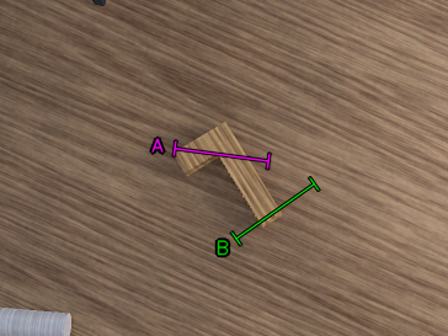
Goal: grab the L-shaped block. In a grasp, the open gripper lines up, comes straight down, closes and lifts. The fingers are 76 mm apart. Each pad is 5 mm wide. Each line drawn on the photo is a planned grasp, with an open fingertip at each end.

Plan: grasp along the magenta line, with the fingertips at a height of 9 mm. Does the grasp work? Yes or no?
No
